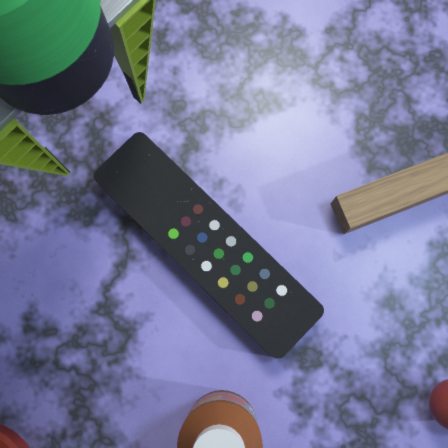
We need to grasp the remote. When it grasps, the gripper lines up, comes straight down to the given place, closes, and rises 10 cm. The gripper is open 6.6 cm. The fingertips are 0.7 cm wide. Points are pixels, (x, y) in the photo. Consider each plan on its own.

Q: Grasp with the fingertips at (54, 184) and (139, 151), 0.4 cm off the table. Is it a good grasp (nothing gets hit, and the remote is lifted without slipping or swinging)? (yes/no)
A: no

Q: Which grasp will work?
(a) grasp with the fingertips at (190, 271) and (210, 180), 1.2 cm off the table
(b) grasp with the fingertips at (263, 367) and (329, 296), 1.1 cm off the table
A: (b)

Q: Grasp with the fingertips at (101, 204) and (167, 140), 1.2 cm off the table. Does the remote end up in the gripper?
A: Yes.

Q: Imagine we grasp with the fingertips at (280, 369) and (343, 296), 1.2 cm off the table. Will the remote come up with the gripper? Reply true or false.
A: false

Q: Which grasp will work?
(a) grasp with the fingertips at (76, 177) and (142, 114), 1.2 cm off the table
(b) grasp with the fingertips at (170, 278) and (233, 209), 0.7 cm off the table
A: (b)

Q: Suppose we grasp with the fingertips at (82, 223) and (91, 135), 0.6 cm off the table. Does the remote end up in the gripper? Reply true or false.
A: false

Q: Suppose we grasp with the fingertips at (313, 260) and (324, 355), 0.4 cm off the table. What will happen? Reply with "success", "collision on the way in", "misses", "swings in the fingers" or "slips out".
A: slips out

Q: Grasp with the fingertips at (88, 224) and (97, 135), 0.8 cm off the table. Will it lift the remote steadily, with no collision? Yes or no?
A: No
